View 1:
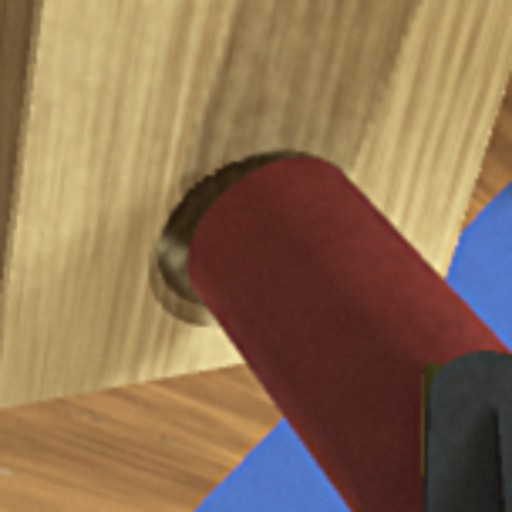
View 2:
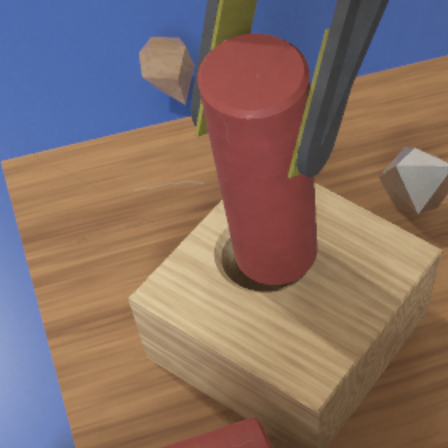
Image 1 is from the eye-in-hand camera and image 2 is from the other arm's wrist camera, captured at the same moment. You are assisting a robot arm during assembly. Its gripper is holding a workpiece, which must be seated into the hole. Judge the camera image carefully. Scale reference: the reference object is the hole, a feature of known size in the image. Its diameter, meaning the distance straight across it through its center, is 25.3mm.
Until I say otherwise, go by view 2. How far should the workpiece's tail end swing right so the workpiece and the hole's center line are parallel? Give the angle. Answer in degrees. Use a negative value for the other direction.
3.1
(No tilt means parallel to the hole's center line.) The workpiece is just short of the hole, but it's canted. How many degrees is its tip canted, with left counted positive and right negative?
-3.1°
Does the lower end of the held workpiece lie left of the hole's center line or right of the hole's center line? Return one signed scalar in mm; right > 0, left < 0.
4
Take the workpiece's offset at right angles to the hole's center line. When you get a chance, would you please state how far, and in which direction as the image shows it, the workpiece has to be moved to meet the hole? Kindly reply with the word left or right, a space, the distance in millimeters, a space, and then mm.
left 4 mm
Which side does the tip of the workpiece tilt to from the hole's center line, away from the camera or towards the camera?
Away
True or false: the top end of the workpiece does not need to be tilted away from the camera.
False
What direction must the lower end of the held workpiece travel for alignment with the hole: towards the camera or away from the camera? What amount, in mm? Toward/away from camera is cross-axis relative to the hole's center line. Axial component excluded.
Away, 3 mm
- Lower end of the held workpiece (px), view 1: (269, 229)
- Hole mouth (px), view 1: (254, 241)
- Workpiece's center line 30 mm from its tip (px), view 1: (393, 381)
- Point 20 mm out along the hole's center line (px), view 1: (317, 338)
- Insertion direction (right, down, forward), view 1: [-0.51, -0.50, 0.70]
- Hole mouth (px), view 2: (263, 252)
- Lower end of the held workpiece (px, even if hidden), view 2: (276, 251)
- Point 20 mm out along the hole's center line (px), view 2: (260, 206)
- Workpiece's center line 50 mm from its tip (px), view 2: (260, 126)
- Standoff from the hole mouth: 4 mm
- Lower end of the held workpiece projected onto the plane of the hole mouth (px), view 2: (276, 259)
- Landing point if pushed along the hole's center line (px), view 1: (259, 214)
